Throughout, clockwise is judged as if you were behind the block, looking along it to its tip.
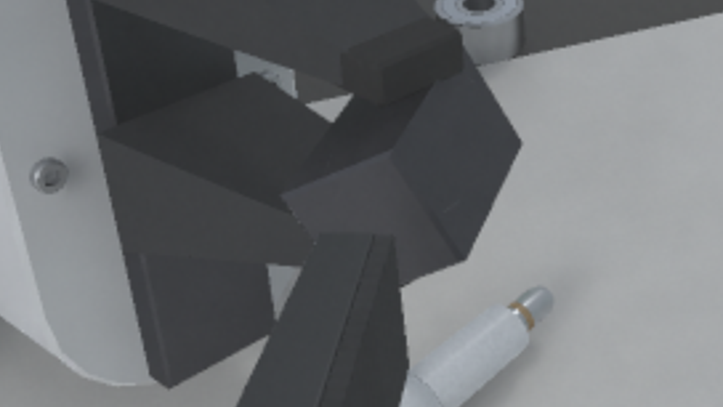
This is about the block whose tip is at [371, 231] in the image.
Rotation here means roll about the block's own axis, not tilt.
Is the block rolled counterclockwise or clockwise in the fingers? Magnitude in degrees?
29 degrees clockwise

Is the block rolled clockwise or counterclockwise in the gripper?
Clockwise

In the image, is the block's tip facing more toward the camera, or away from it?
Toward
